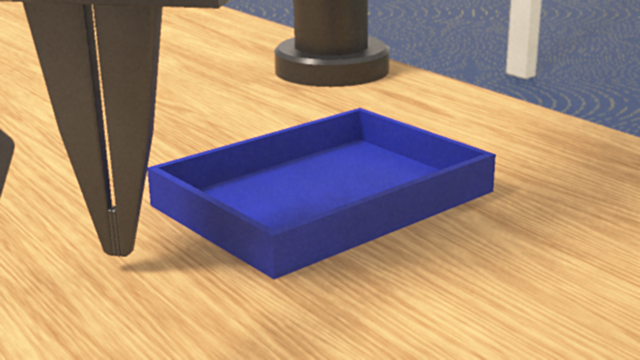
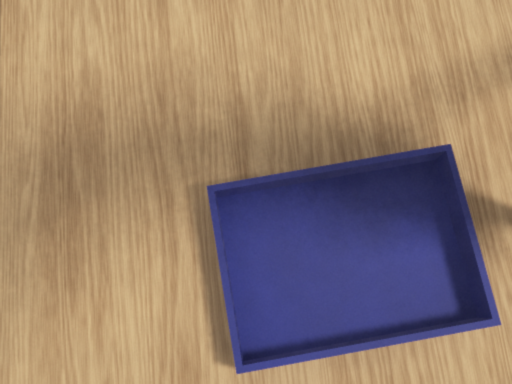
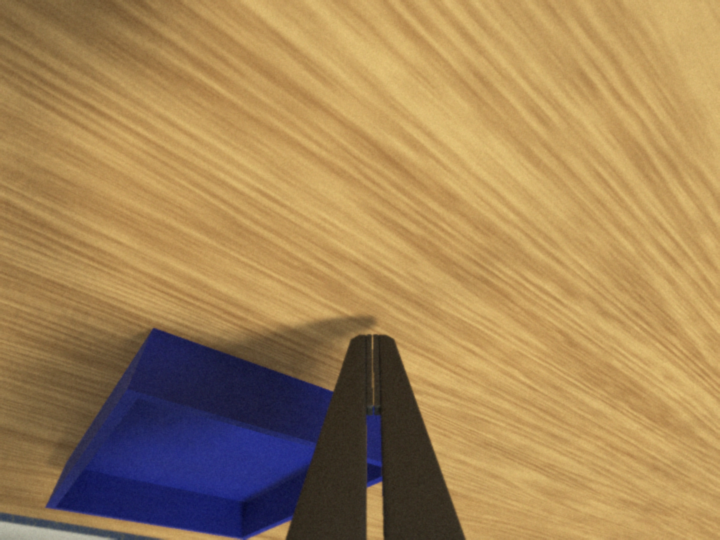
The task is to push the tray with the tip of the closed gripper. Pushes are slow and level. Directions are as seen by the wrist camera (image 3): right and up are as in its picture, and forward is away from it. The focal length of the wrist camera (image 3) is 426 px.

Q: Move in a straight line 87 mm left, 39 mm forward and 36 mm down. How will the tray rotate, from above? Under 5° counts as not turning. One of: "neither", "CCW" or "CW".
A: CCW

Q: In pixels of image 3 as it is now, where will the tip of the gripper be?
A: (145, 415)
